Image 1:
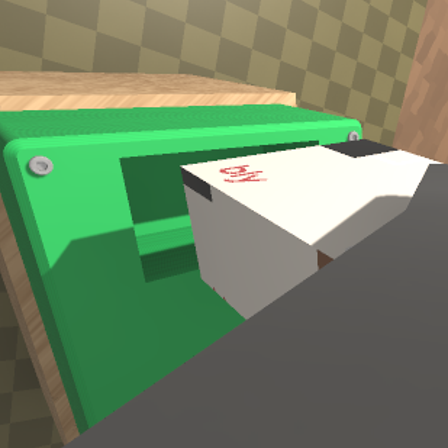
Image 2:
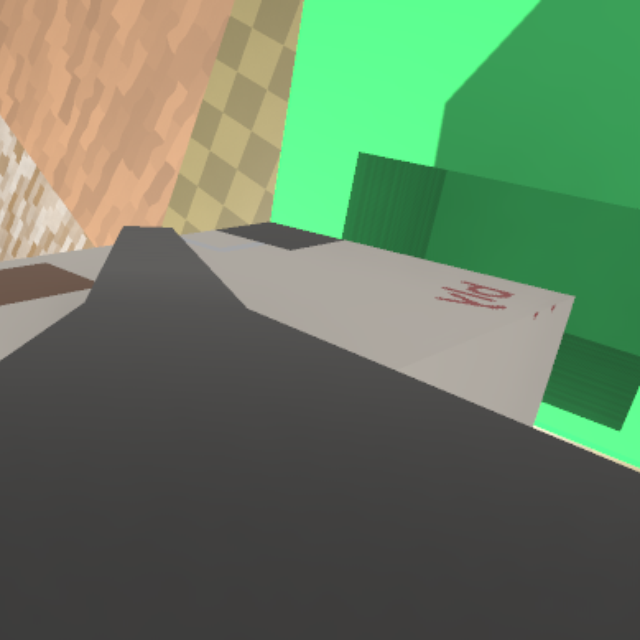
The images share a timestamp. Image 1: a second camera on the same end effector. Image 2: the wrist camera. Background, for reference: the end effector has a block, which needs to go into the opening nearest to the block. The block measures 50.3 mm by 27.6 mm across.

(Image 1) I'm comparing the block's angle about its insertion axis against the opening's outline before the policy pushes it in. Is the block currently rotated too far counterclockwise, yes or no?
Yes.

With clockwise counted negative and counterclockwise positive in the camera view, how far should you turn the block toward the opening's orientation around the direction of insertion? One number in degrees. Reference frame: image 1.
-2.4°

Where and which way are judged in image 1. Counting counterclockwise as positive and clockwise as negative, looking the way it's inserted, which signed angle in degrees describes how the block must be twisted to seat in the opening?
-2.4°

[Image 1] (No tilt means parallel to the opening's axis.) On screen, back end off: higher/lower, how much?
Lower, 2.1°

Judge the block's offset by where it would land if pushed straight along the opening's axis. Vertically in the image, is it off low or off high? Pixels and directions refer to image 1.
High

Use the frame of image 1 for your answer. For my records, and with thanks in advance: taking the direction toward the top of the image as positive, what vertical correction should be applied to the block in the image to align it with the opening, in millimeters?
-6.8 mm
